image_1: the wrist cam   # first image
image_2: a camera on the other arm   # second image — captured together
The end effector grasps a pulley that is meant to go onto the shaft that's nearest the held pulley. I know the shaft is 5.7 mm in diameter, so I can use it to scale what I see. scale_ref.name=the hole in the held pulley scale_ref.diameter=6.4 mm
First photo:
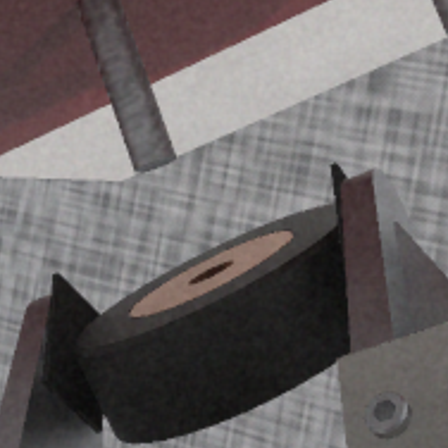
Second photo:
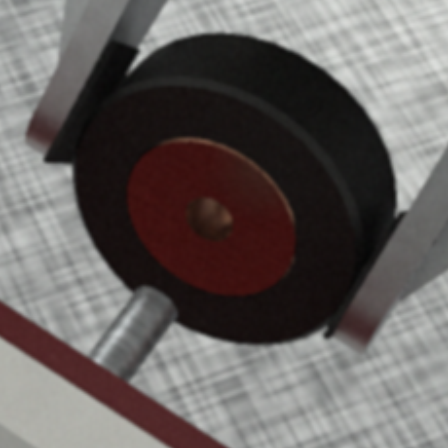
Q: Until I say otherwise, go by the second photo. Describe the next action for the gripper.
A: Tilt the pulley's tail end 15.6° to the near side, pivoting on its leading end. Move the pulley 1 mm right and 2 mm to the near side. Then slide it straight on.
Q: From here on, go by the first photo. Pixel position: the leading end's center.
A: (210, 272)
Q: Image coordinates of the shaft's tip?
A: (155, 164)
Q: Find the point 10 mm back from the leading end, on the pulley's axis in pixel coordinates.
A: (246, 344)
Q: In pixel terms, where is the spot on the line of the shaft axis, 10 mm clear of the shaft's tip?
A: (182, 238)
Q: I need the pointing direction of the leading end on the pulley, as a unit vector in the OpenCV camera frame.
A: [-0.45, -0.89, 0.01]
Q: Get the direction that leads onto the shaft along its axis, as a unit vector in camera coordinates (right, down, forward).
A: [-0.32, -0.91, 0.25]
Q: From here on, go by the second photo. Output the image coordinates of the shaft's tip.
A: (156, 303)
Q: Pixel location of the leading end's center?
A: (209, 219)
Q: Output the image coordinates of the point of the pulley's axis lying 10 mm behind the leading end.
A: (241, 178)
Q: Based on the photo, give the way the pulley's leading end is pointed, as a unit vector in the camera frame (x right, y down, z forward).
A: [-0.51, 0.51, -0.69]
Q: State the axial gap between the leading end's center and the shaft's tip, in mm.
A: 15 mm
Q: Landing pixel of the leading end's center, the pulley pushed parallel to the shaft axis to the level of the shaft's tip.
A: (145, 305)
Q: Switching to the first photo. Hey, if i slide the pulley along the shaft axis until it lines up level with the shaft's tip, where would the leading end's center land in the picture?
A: (170, 161)
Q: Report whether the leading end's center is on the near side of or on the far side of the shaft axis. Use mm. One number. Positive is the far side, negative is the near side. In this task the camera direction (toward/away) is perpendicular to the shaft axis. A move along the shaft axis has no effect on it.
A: +1
